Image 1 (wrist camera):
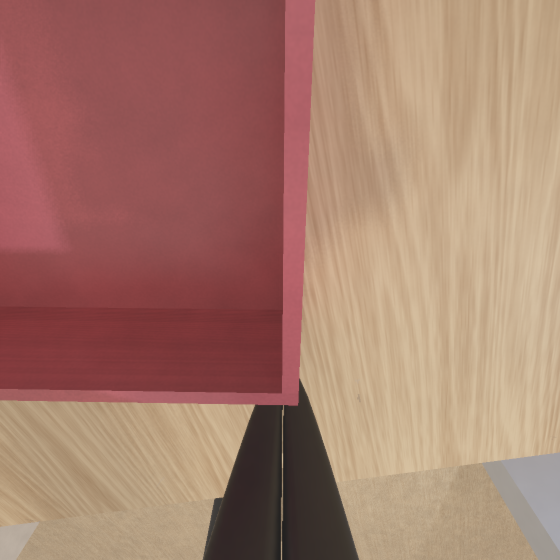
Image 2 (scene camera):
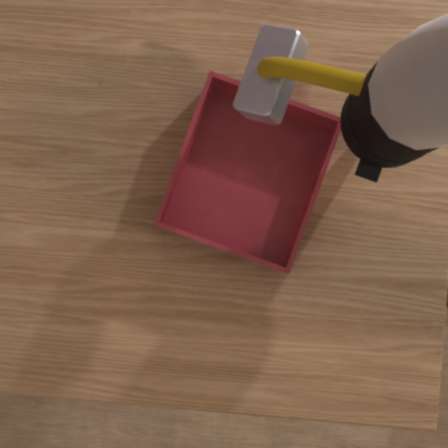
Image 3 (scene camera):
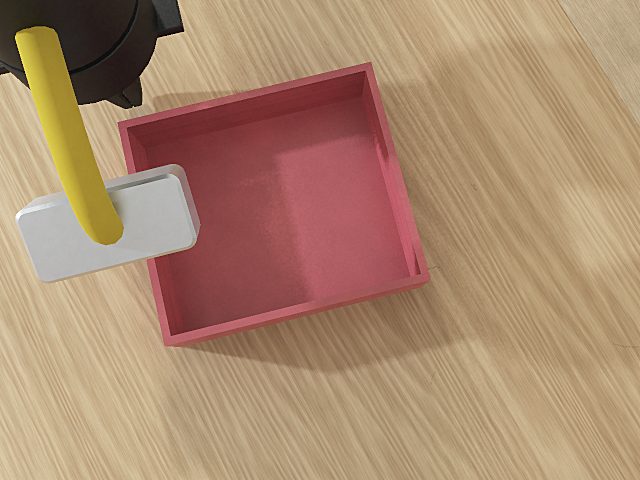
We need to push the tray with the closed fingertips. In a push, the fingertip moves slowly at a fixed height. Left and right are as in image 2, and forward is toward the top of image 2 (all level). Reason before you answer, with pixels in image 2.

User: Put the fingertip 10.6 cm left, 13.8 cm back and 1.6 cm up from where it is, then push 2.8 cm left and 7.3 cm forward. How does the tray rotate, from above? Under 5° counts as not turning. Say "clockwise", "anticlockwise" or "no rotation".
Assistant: Center of mass: (248, 175)
Path: (241, 301) to (208, 214)
Looking along the push, its line passes 4.4 cm left of the center of mass.
Pushing on the left turns it clockwise.
Answer: clockwise
